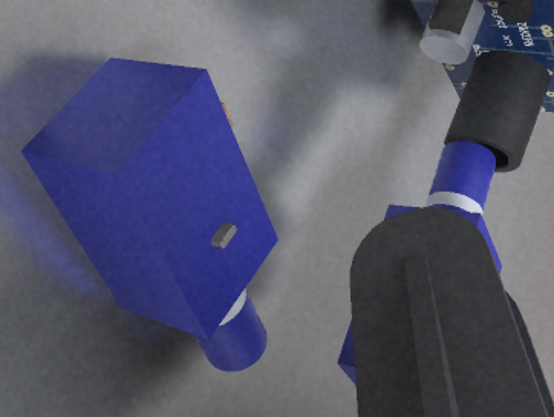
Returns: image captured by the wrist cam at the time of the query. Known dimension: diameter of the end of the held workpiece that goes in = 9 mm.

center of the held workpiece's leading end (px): [469, 155]
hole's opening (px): [480, 154]
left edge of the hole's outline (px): [454, 146]
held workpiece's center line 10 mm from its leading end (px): [454, 205]
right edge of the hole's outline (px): [508, 163]
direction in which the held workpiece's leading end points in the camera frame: [0.37, -0.84, 0.41]
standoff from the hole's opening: 1 mm
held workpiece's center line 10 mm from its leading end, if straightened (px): [449, 208]
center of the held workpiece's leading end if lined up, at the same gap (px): [479, 159]
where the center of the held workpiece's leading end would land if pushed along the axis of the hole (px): [470, 151]

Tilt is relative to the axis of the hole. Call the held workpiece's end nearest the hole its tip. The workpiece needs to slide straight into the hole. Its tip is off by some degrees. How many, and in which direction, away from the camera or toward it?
9 degrees, away from the camera.

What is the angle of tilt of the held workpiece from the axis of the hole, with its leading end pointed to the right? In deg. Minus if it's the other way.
-4

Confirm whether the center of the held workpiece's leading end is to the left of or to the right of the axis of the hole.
left

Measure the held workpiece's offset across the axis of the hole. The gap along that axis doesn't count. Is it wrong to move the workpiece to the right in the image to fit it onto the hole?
No
